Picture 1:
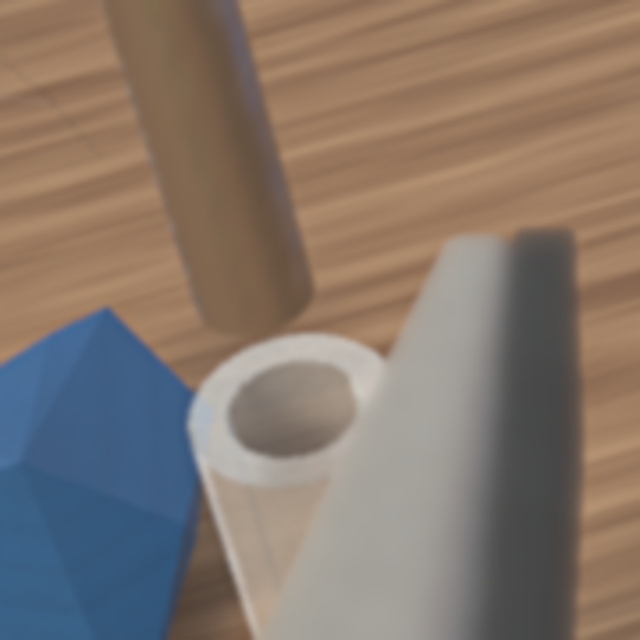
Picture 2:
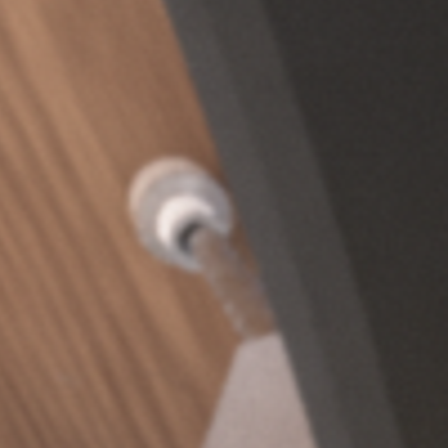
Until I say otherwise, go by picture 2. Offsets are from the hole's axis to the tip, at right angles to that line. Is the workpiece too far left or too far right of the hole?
right
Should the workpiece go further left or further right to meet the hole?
left
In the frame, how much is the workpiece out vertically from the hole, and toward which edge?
1.1 mm, toward the top edge
